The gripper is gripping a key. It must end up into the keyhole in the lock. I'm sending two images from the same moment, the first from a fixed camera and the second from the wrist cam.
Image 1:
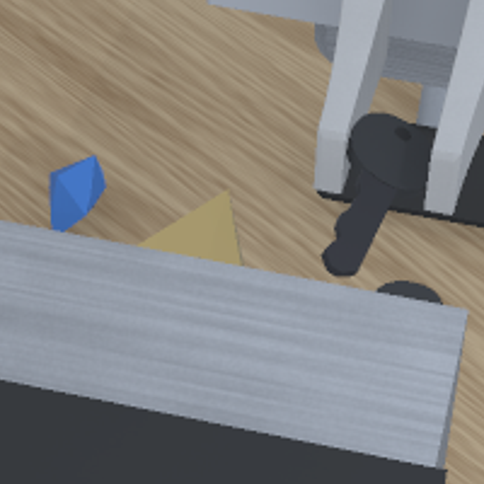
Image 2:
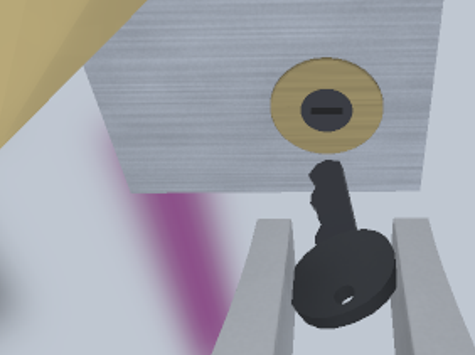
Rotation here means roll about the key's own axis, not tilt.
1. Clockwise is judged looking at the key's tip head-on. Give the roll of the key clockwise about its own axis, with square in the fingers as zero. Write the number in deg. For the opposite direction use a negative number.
23

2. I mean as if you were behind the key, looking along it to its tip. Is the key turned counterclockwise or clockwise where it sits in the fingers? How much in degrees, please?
23 degrees counterclockwise

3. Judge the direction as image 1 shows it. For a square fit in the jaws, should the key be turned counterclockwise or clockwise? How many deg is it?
23 degrees counterclockwise

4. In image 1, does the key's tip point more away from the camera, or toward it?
Toward

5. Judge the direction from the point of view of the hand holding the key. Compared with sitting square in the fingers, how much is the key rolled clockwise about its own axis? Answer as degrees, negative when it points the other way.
-23
